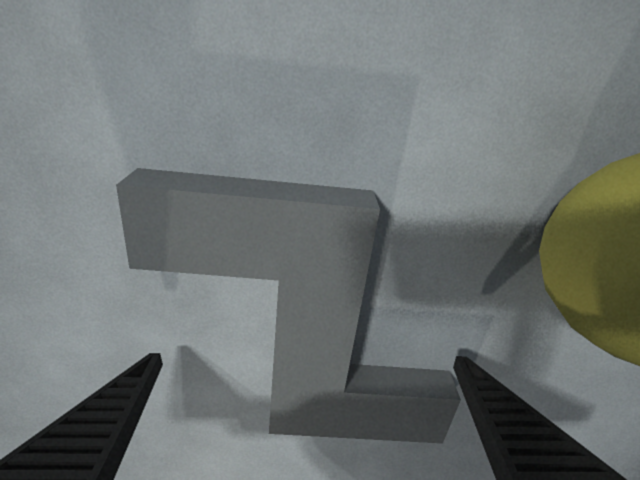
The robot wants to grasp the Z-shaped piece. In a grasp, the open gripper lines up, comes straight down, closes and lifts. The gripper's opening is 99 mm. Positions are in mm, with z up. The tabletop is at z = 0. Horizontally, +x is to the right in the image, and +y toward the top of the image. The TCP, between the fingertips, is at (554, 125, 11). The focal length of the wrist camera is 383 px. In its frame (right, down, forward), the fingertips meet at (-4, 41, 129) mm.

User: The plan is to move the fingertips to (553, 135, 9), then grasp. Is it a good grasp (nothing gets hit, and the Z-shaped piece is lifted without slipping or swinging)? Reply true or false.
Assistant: true
